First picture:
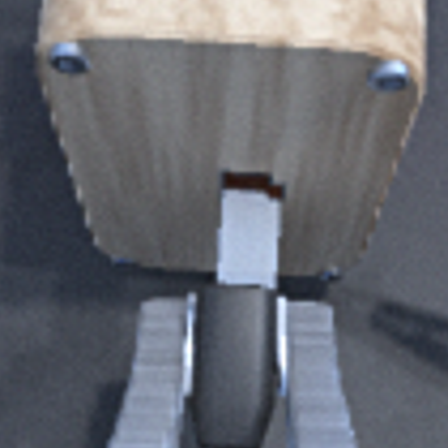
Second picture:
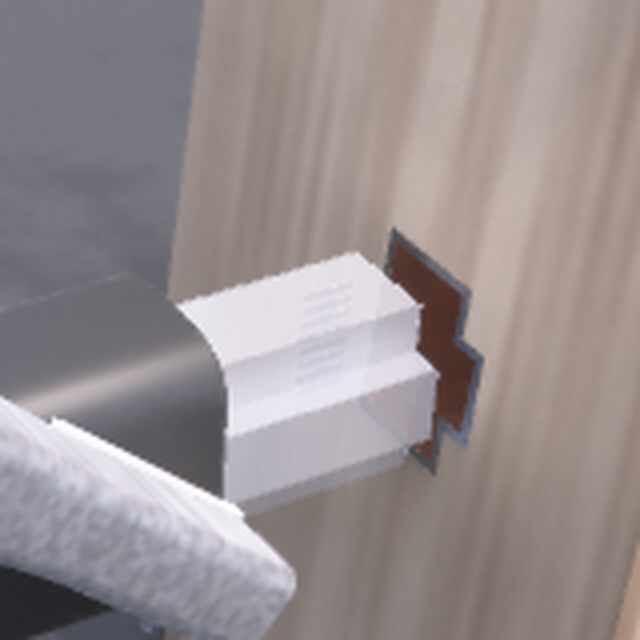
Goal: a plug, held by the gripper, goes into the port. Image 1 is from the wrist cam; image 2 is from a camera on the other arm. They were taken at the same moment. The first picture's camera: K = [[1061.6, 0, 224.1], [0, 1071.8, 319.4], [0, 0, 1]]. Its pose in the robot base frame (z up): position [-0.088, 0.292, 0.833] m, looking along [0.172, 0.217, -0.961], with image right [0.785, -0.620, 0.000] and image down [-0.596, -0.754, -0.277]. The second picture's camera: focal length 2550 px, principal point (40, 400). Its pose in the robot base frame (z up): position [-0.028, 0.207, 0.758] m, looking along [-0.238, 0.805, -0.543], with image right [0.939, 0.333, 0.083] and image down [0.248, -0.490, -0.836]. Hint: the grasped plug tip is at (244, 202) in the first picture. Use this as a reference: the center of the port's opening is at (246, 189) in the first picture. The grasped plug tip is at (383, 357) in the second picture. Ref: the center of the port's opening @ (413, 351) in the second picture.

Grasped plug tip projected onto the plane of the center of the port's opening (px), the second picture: (412, 350)
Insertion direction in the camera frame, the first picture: [0.06, -0.96, 0.28]
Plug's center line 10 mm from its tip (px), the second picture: (244, 401)
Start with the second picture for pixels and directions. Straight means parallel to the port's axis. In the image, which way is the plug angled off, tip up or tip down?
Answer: Tip up
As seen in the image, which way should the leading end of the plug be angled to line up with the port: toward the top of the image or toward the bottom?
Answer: bottom
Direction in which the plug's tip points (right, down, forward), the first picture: [0.06, -0.98, 0.19]
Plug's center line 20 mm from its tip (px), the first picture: (236, 328)
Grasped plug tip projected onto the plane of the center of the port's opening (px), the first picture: (245, 189)
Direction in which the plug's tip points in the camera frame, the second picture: [0.88, -0.27, 0.39]
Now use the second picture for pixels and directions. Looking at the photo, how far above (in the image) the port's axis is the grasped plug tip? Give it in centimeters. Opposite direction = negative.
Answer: 0.01
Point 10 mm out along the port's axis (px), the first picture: (242, 249)
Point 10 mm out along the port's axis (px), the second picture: (277, 383)
